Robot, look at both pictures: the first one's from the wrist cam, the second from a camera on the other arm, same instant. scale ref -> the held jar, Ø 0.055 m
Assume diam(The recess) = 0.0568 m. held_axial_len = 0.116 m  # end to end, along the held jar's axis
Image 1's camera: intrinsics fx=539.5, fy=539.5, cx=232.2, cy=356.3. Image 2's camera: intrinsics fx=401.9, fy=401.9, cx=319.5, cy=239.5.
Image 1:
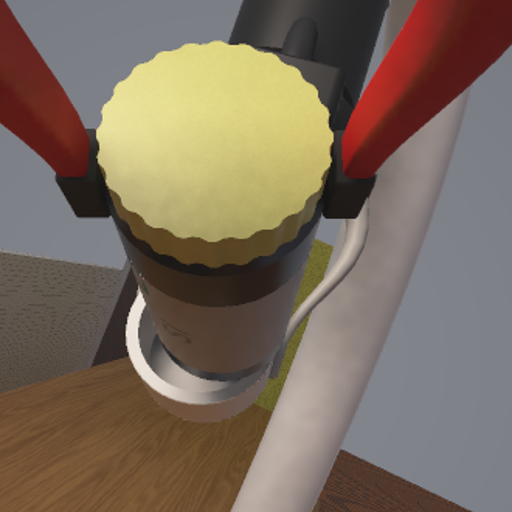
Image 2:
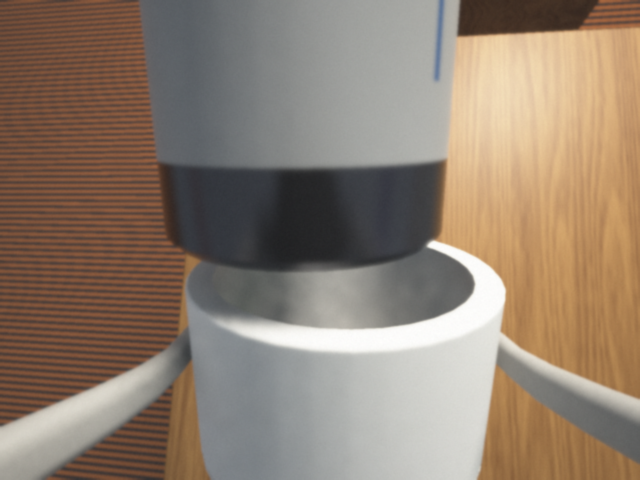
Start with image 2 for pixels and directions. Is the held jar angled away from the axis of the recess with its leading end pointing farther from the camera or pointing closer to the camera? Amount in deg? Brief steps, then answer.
Leading end at (305, 231)
30 mm back along its center line: (302, 78)
If it were straight, that would be at (303, 78)
The difference has a component of 0.4 px farther from the camera
At about 0.59 px/mm, that's 0.4 / 0.59 = 0.7 mm
Its rear end leans asin(0.7 / 30) = 1° that way, so its leading end points closer to the camera
Answer: Closer, 1°
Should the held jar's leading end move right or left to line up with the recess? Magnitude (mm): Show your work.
Leading end at (305, 231), recess at (341, 267)
Gap along the axis ≈ 9.5 mm
Pushed straight in, it lands at (305, 273)
Its miss has a component of 36.0 px left
Scale that way ≈ 4.51 px/mm
Offset = 36.0 / 4.51 = 8.0 mm
Answer: Right, 8.0 mm
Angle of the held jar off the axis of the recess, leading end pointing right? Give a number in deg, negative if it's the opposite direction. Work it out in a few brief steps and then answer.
Leading end at (305, 231)
30 mm back along its center line: (302, 78)
If it were straight, that would be at (303, 78)
The difference has a component of 1.2 px left
At about 5.25 px/mm, that's 1.2 / 5.25 = 0.2 mm
Its rear end leans asin(0.2 / 30) = 0° that way
Answer: 0
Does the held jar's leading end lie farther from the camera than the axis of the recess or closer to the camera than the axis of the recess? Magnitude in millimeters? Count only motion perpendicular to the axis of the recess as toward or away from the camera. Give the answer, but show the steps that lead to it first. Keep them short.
Image 2: leading end at (305, 231), recess at (341, 267)
Image 1: leading end at (221, 319), recess at (202, 329)
Let g be the gap along the axis, d the offset away from image 2's camera, and s the offset to the right in image 2
s ≈ -8.0 mm
In image 2 it looks 7.5 mm out along the axis: 0.94 g + 0.35 d + 0.02 s = 7.5
In image 1 it looks 3.1 mm out along the axis: 0.36 g - 0.84 d + 0.41 s = 3.1
Solving: g = 9.5 mm, d = -3.5 mm
Answer: Closer, 3.5 mm
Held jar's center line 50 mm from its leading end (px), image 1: (219, 268)
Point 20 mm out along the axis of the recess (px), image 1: (200, 312)
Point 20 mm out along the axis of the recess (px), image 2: (343, 178)
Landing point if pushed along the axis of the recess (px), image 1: (222, 327)
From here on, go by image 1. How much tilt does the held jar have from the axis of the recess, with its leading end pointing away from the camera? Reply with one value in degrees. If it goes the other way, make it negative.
1
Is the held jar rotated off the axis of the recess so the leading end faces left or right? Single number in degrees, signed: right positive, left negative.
0
